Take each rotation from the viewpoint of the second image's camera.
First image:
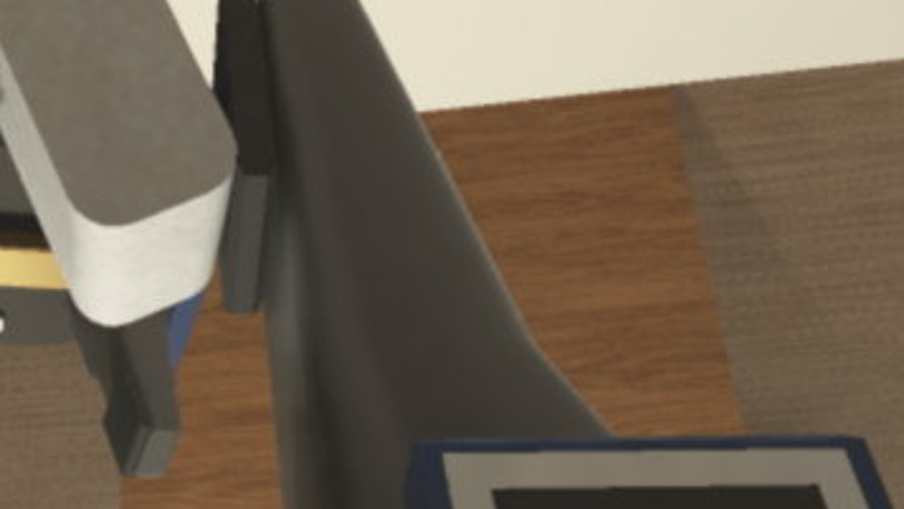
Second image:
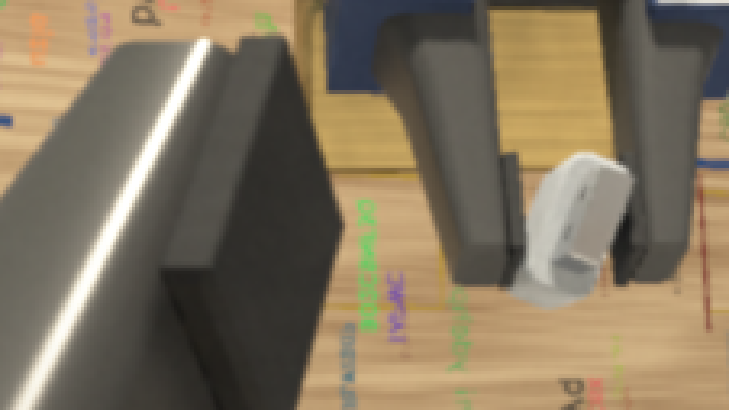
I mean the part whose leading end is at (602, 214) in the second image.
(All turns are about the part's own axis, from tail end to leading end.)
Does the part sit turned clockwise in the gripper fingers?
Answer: Yes

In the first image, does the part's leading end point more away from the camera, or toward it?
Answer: Away
